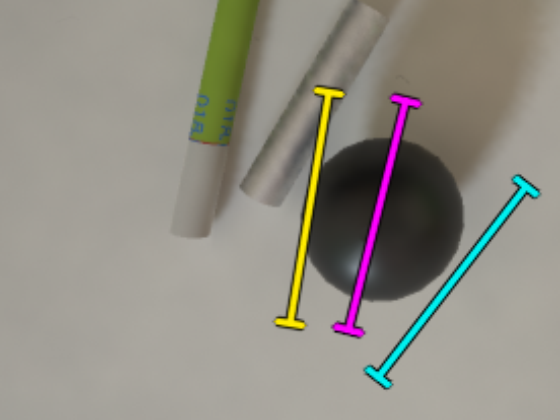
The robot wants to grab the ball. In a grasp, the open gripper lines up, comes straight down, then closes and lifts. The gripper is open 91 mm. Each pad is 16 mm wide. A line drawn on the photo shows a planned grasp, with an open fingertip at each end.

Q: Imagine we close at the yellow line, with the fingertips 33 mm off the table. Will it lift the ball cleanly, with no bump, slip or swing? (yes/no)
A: no
